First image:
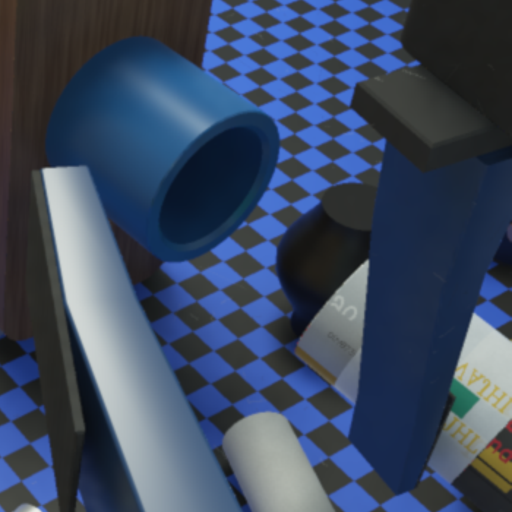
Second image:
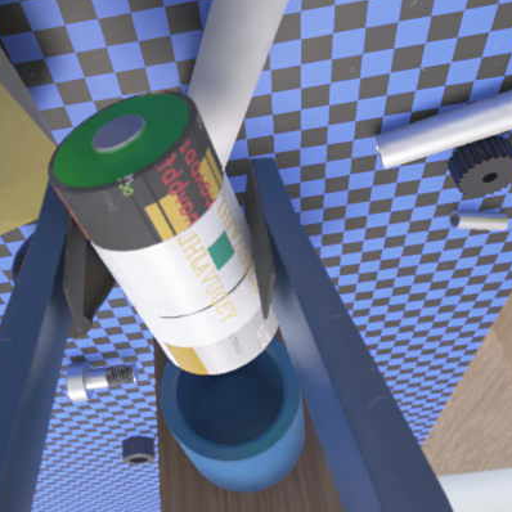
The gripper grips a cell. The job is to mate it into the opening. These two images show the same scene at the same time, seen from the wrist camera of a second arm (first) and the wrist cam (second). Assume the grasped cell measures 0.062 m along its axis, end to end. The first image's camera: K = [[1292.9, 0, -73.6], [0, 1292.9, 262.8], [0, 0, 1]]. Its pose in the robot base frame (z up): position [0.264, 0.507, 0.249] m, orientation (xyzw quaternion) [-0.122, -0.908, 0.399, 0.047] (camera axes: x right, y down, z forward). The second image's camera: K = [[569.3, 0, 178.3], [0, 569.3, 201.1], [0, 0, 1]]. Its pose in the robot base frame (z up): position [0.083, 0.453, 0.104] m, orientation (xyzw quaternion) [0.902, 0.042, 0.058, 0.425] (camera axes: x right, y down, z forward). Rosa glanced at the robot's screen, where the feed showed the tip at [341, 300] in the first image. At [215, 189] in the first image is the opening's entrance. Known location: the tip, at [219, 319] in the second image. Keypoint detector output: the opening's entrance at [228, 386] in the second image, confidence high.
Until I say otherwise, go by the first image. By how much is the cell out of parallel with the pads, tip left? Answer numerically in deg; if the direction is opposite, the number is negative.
20
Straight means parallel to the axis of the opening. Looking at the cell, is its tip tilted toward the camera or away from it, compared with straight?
toward
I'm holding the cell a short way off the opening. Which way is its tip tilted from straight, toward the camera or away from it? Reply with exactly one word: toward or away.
toward
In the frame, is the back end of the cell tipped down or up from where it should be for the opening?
down
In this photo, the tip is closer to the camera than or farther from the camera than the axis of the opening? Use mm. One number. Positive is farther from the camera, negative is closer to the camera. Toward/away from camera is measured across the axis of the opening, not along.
-3
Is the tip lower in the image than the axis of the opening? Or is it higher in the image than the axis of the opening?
Lower
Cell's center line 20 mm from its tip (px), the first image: [410, 356]
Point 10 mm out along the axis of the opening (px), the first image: [242, 210]
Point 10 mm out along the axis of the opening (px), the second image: [224, 375]
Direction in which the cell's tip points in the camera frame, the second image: [0.37, 0.72, 0.58]
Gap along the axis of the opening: 47 mm
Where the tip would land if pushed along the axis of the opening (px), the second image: [241, 384]
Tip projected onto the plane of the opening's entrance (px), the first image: [203, 195]
